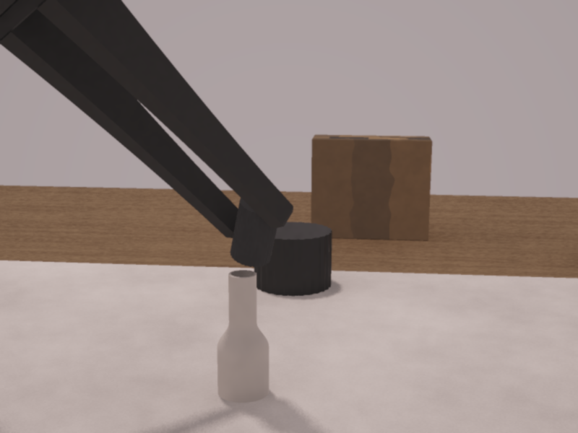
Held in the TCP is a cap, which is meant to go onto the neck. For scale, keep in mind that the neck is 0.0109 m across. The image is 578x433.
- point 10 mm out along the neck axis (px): [242, 248]
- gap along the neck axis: 5.7 mm
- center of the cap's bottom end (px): [250, 255]
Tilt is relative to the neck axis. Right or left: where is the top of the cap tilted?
right
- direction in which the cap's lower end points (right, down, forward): [-0.19, 0.85, 0.50]
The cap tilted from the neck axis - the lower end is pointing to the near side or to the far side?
far side
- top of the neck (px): [242, 273]
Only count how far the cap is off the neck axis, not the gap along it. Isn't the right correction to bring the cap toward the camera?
Yes
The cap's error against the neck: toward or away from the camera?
Away
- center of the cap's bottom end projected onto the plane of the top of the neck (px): [250, 269]
